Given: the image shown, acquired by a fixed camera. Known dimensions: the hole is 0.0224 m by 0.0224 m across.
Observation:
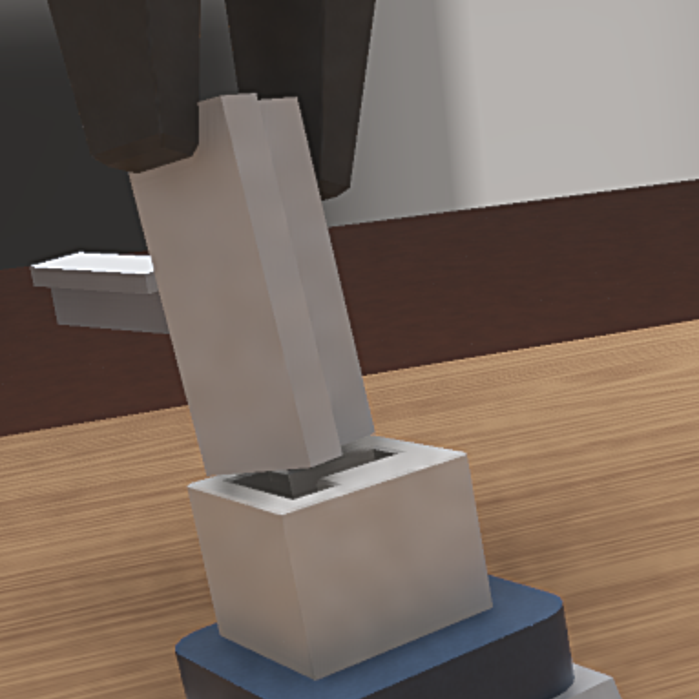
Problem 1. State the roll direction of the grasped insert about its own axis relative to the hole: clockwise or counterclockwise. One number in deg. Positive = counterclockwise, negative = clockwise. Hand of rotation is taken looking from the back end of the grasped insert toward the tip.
+19
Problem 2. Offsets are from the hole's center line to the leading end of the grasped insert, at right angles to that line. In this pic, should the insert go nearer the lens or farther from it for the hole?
Nearer
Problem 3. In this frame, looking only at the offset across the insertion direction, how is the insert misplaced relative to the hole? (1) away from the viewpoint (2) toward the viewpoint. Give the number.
1
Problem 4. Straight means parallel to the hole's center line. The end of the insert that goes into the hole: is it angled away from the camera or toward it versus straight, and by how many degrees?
Toward the camera, 5°
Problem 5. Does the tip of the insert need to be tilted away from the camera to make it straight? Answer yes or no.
yes
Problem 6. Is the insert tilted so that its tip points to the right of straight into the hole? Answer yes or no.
yes
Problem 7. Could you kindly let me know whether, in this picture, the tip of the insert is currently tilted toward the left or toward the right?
The tip is tilted toward the right.
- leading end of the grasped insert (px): [308, 452]
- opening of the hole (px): [324, 468]
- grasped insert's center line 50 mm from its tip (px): [229, 126]
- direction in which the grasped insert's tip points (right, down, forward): [0.20, 0.96, 0.18]
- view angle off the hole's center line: 77 degrees
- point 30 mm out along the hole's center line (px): [286, 274]
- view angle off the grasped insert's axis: 82 degrees
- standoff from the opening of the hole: 2.3 mm
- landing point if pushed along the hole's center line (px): [311, 466]
